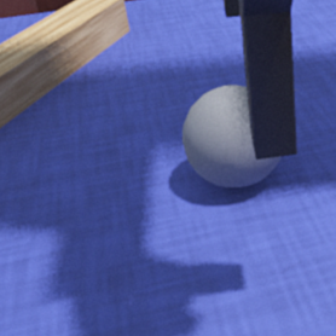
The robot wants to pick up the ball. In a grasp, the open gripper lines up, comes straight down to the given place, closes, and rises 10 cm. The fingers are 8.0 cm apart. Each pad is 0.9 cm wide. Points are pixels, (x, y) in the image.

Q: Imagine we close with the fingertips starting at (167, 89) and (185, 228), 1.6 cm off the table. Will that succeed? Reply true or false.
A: false
